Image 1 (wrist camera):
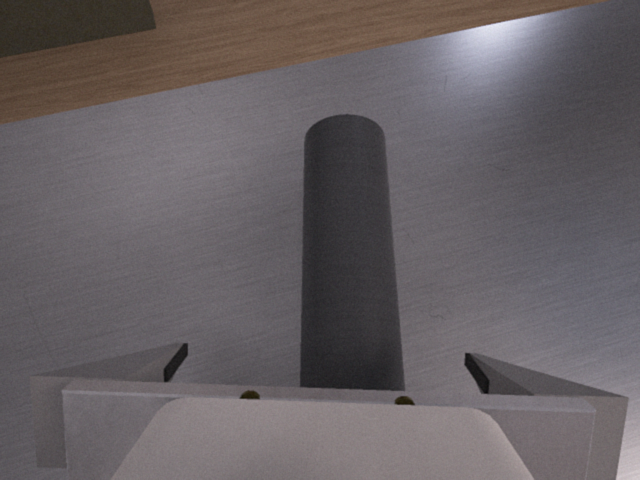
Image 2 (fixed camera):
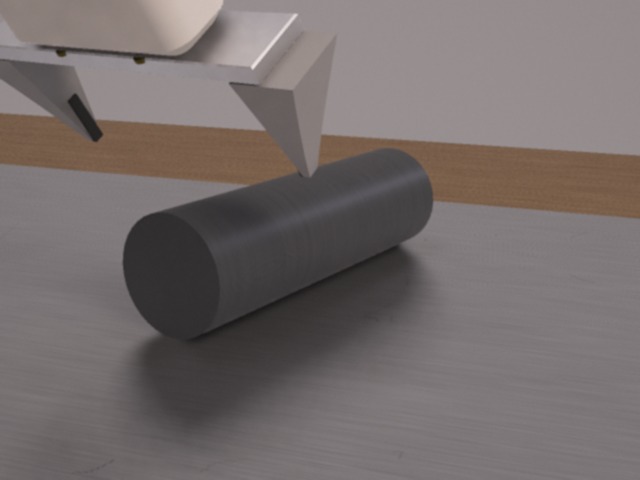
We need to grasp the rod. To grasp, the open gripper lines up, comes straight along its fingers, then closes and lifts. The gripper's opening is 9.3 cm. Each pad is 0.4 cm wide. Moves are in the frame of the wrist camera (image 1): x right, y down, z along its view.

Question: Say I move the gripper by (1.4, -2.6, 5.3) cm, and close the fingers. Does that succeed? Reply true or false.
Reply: true
